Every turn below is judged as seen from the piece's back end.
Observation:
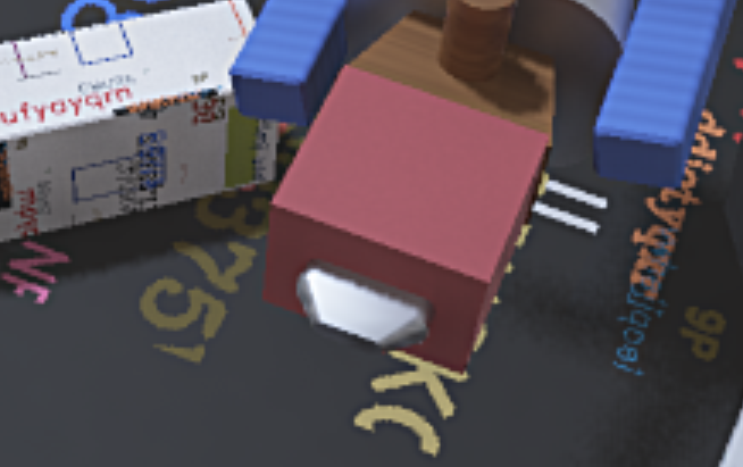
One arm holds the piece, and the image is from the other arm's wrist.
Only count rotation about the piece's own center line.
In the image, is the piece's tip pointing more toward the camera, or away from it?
toward
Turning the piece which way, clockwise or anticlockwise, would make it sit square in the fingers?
clockwise
